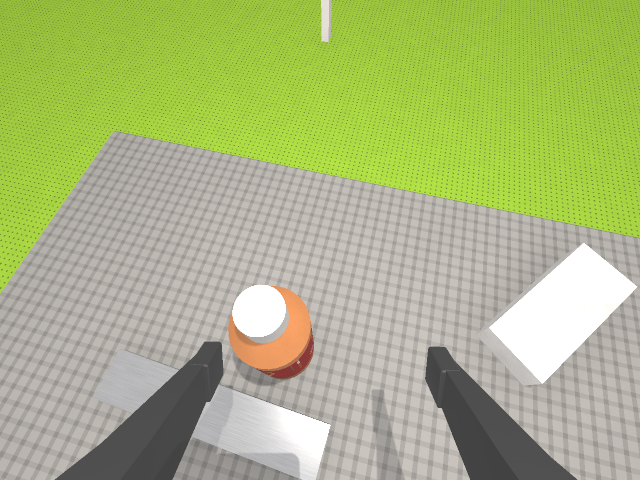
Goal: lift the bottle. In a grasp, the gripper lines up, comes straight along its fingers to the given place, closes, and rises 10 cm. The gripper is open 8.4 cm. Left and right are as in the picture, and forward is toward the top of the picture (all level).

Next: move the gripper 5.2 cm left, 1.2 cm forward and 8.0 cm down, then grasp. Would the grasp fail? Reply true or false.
true
